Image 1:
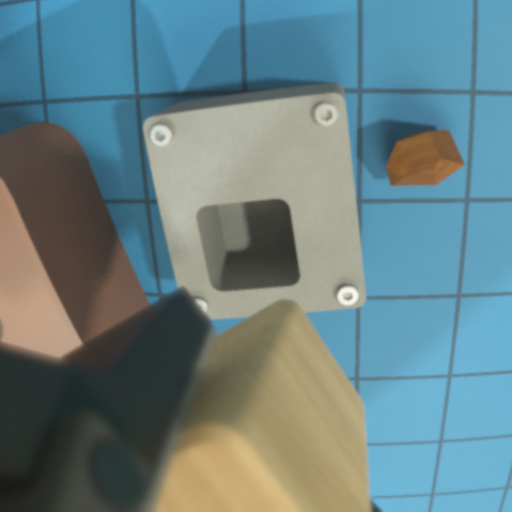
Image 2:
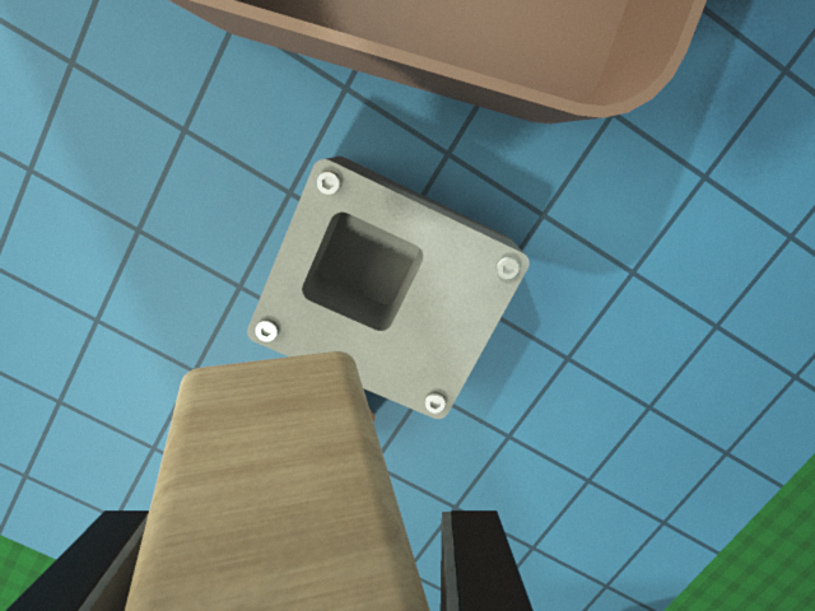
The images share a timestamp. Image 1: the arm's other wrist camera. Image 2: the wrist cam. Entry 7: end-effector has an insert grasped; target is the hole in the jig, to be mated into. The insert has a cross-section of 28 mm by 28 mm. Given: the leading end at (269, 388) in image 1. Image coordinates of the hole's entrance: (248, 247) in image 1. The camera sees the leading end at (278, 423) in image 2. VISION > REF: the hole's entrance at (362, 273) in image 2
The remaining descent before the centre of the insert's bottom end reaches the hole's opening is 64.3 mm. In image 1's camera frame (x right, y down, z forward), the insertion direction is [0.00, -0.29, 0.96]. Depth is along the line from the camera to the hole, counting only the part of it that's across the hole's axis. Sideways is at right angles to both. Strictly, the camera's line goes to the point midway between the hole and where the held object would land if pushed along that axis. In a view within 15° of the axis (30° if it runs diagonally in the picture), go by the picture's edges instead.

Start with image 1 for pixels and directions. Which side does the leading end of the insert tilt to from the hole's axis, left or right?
Right
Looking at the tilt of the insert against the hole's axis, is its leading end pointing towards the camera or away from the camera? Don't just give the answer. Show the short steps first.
Leading end at (269, 388)
30 mm back along its center line: (239, 463)
If it were straight, that would be at (249, 509)
The difference has a component of 35.6 px towards the camera
At about 4.29 px/mm, that's 35.6 / 4.29 = 8.3 mm
Its rear end leans asin(8.3 / 30) = 16° that way, so its leading end points away from the camera
Answer: Away
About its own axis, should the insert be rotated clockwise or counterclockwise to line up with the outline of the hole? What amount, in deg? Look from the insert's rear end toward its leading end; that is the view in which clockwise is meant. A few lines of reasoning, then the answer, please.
Across its leading end, its midline runs from (233, 332) to (305, 439)
Matched to the hole, that would run from (260, 324) to (279, 446)
So it's rolled about 25° counterclockwise
Answer: Clockwise, 25°
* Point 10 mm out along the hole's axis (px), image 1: (243, 261)
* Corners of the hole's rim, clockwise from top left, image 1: (193, 207), (288, 197), (301, 285), (212, 292)
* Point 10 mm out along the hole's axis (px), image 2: (358, 282)
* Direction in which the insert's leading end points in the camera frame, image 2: [-0.26, -0.41, 0.87]
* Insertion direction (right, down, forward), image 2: [0.00, -0.29, 0.96]
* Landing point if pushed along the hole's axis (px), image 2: (334, 309)
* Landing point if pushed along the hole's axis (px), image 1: (294, 251)
